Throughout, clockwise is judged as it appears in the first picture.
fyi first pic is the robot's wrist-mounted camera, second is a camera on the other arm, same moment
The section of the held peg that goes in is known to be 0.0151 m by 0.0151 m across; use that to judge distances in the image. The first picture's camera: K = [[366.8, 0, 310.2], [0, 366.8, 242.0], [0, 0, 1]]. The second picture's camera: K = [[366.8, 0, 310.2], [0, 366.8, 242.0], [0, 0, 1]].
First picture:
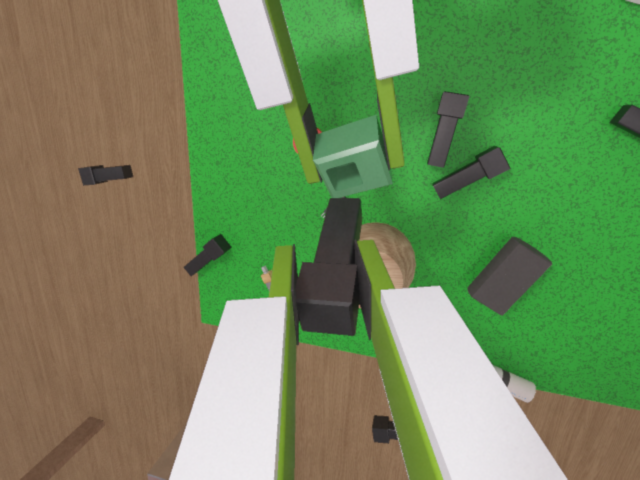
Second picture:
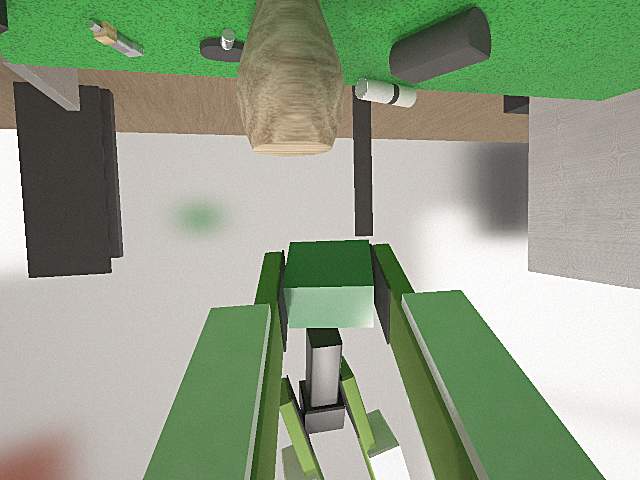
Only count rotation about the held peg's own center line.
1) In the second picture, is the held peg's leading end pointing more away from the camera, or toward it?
toward
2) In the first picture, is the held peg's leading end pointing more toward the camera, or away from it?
away
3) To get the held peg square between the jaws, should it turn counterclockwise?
no
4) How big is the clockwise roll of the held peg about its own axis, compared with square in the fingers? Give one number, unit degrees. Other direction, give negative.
-5
